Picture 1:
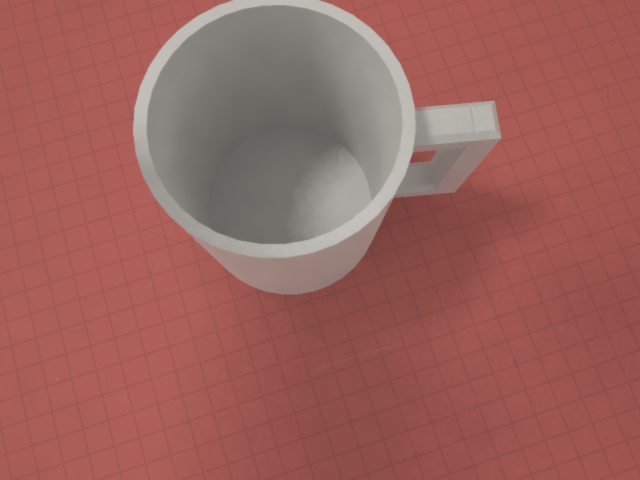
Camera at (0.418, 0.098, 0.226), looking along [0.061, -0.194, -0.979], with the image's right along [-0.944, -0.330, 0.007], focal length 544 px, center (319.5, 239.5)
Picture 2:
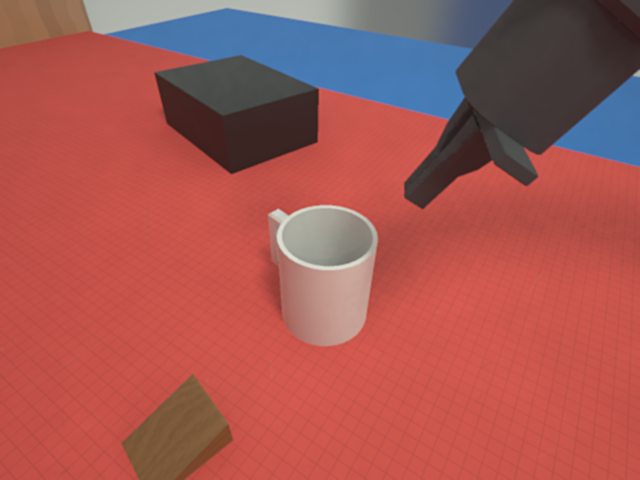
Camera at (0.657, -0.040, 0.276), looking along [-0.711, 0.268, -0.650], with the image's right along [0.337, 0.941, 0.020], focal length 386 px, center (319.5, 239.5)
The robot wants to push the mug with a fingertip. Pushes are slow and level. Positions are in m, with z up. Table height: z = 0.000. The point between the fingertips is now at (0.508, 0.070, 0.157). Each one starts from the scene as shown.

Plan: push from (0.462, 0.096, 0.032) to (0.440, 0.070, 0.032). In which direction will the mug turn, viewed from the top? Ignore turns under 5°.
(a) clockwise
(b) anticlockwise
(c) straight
b

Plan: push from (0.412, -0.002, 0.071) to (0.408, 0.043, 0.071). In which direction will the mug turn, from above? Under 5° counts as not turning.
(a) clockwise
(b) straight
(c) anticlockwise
a
